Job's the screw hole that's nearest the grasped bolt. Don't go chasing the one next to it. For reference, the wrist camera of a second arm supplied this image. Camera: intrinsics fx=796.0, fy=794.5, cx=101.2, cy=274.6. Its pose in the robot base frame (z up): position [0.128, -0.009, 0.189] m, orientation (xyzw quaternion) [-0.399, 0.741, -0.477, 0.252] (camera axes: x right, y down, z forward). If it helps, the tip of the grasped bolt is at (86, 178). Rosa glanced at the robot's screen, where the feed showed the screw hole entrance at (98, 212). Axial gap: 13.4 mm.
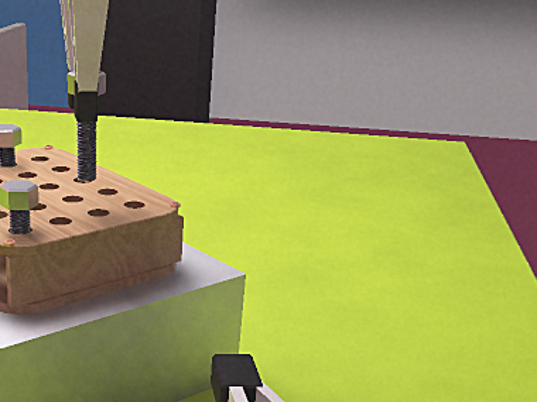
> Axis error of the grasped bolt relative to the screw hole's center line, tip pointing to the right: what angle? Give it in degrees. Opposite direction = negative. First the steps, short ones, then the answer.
Tip at (86, 178)
20 mm back along its center line: (86, 129)
If it were straight, that would be at (86, 129)
The difference has a component of 0.0 px to the left
At about 2.59 px/mm, that's 0.0 / 2.59 = 0.0 mm
Its upper end leans asin(0.0 / 20) = 0° that way
=> 0

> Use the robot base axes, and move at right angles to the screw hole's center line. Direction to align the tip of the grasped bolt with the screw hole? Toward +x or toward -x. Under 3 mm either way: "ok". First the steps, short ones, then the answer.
Move to the right ≈ 4.8 mm, along [-0.55, -0.84, 0.00]
Move further from the camera ≈ -2.3 mm, along [0.84, -0.55, 0.00]
x: 4.8 × -0.55 + -2.3 × 0.84 = -4.6 mm
=> -x

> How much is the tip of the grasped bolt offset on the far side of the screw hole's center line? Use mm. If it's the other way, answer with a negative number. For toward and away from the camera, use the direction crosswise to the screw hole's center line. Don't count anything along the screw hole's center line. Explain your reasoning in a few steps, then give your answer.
Tip at (86, 178), screw hole at (98, 212)
Gap along the axis ≈ 13.4 mm
Pushed straight in, it lands at (86, 210)
Its miss has a component of 2.0 px further from the camera
Scale that way ≈ 0.86 px/mm
Offset = 2.0 / 0.86 = 2.3 mm
=> 2.3

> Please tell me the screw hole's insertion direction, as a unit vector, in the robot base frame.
[0.00, 0.00, -1.00]

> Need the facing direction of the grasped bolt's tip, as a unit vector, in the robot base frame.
[0.00, 0.00, -1.00]

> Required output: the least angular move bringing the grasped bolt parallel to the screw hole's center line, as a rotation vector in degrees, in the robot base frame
[0, 0, 0]
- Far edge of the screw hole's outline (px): (98, 208)
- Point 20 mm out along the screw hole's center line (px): (98, 164)
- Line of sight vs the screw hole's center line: 70°
